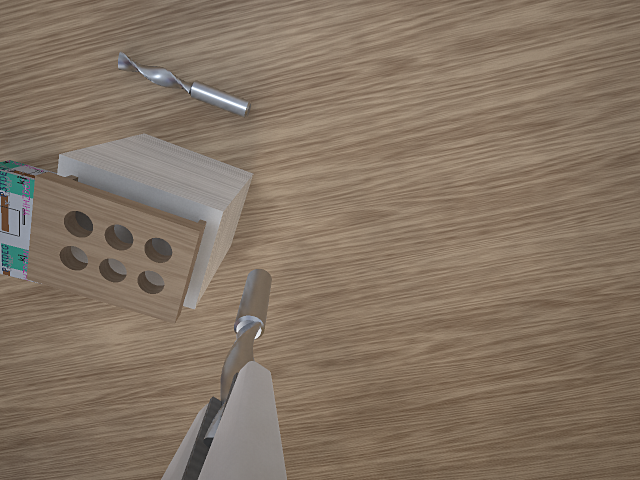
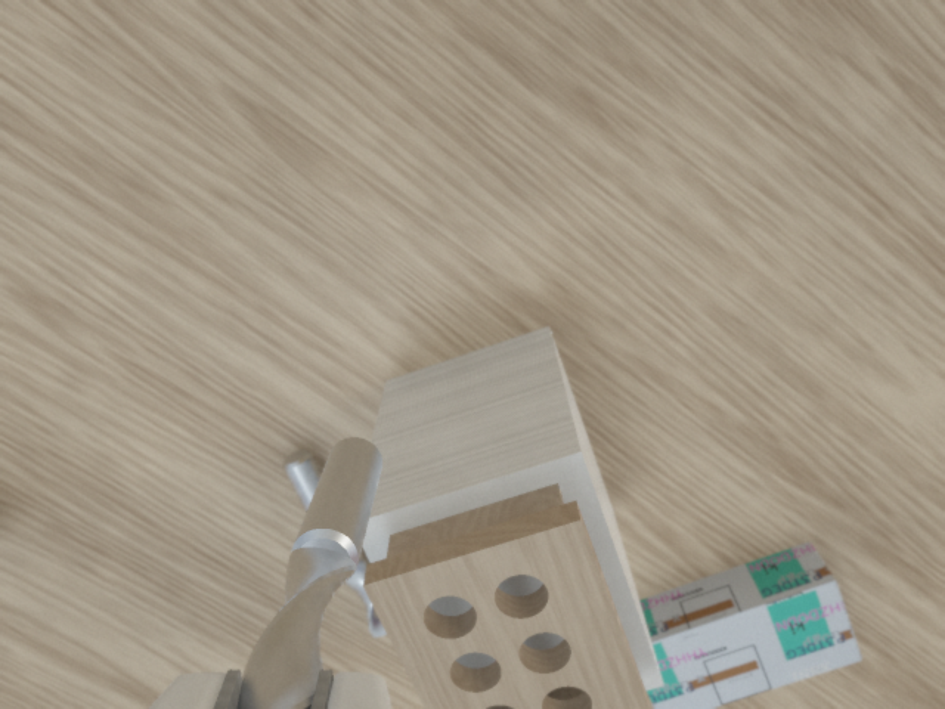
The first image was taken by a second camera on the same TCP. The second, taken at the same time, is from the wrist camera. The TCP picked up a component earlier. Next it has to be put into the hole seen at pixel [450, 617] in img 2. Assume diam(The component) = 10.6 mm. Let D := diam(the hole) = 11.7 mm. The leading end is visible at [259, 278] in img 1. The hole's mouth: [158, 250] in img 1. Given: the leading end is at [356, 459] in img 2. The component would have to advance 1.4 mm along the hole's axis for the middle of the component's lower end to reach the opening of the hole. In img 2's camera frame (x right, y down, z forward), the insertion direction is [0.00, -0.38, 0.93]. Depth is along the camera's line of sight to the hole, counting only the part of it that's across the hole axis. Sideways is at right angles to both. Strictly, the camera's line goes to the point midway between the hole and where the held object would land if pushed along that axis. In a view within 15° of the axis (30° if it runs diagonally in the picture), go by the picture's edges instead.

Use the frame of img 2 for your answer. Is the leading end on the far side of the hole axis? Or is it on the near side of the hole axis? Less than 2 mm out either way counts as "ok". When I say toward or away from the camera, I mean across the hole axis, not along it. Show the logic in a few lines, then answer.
Img 2: leading end at [356, 459], hole at [450, 617]
Img 1: leading end at [259, 278], hole at [158, 250]
Let g be the gap along the axis, d the offset away from img 2's camera, and s the offset to the right in img 2
s ≈ -23.4 mm
In img 2 it looks -29.1 mm out along the axis: 0.65 g + 0.76 d + 0.07 s = -29.1
In img 1 it looks 37.8 mm across the axis (down is positive): -1.0 d - 0.02 s = 37.8
Solving: g = 1.4 mm, d = -37.3 mm
Answer: near side

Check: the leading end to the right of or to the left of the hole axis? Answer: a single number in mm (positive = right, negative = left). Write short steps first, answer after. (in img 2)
Leading end at [356, 459], hole at [450, 617]
Gap along the axis ≈ 1.4 mm
Pushed straight in, it lands at [357, 455]
Its miss has a component of 112.6 px left
Scale that way ≈ 4.81 px/mm
Offset = 112.6 / 4.81 = 23.4 mm
Answer: -23.4

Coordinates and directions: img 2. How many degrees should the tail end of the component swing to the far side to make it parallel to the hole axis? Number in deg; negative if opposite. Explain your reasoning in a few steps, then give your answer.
Leading end at [356, 459]
50 mm back along its center line: [304, 622]
If it were straight, that would be at [308, 638]
The difference has a component of 14.5 px to the near side
At about 5.69 px/mm, that's 14.5 / 5.69 = 2.5 mm
Its tail end leans asin(2.5 / 50) = 3° that way, so its leading end points to the far side
Answer: 3

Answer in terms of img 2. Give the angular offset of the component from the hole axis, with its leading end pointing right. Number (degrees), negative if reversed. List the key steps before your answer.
Leading end at [356, 459]
50 mm back along its center line: [304, 622]
If it were straight, that would be at [308, 638]
The difference has a component of 5.5 px left
At about 7.25 px/mm, that's 5.5 / 7.25 = 0.8 mm
Its tail end leans asin(0.8 / 50) = 1° that way, so its leading end points right
Answer: 1
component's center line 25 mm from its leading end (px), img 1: [252, 312]
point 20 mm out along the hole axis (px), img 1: [136, 272]
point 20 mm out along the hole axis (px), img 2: [447, 687]
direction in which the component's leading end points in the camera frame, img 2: [0.01, -0.33, 0.94]
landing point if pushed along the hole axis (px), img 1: [260, 276]
